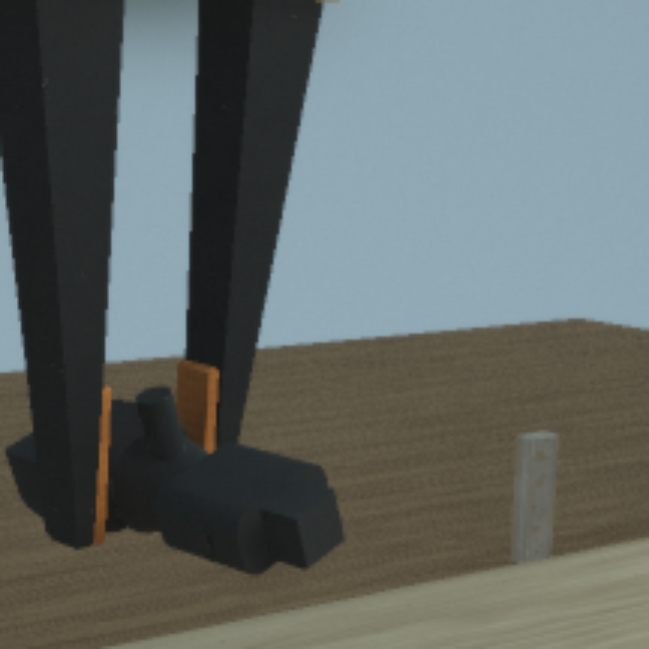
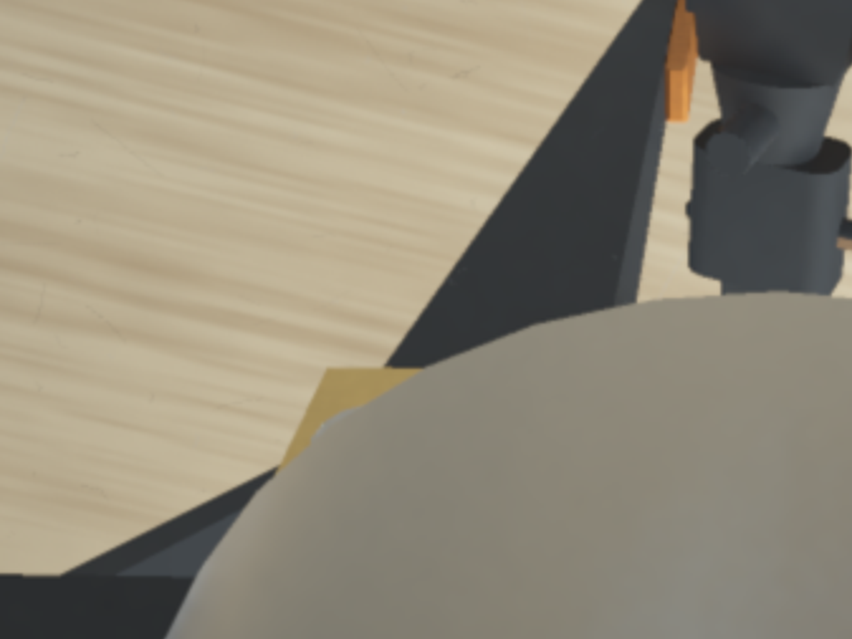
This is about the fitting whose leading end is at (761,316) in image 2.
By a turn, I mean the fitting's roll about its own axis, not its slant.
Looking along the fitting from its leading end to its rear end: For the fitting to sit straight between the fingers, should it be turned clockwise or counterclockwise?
clockwise
